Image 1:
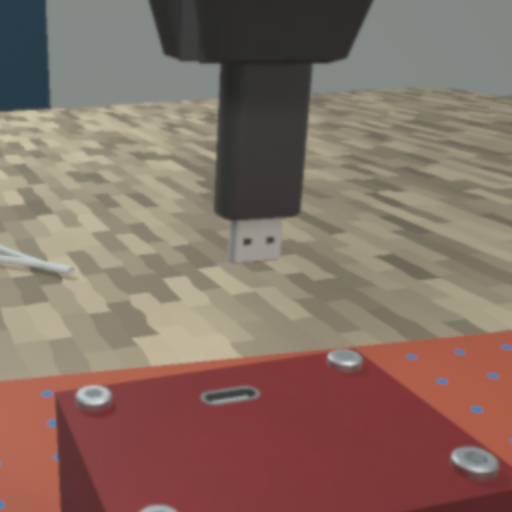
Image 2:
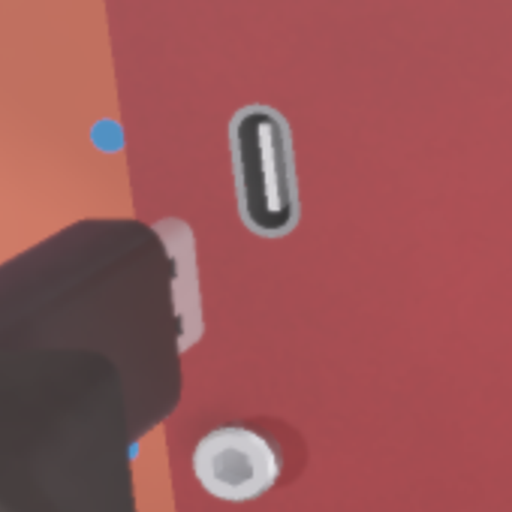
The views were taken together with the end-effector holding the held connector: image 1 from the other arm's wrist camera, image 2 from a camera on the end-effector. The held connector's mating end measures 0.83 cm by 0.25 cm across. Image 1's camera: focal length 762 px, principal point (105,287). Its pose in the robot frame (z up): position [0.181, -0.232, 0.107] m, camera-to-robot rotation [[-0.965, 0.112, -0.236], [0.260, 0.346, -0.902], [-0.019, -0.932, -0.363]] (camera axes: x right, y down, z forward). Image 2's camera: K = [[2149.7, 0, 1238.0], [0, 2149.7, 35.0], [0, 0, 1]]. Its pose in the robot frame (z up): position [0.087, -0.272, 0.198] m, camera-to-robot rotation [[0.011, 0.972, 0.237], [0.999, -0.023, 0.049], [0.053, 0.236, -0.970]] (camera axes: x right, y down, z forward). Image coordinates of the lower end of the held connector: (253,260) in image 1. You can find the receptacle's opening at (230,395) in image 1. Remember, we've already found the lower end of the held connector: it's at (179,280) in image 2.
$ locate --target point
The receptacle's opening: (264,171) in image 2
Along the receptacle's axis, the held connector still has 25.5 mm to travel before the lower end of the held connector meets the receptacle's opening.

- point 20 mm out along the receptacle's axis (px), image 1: (235,284)
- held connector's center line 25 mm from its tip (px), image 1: (264,88)
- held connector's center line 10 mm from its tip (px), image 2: (98,335)
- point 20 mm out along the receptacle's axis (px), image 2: (145,263)
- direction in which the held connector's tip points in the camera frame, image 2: [-0.01, -0.21, 0.98]
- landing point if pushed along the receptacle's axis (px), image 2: (326,160)
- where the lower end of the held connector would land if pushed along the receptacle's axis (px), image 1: (245,408)
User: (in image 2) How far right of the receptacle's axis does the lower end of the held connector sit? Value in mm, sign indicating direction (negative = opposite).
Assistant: 4.5
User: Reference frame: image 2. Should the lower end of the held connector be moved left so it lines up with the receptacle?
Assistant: yes
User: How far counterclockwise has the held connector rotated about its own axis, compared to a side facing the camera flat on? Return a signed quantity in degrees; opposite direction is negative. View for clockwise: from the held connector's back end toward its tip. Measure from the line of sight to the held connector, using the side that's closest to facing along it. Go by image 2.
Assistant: -34
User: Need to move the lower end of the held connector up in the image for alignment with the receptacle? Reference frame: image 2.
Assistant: no
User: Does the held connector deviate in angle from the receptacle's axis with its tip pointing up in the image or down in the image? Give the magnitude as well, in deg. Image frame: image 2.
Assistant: down, 2 degrees
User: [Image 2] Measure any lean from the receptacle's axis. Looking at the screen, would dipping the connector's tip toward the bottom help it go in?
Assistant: No
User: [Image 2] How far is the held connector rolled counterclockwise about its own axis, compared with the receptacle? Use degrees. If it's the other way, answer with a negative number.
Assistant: -1
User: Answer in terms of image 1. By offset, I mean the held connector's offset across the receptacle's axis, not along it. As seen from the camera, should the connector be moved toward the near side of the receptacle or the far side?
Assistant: far
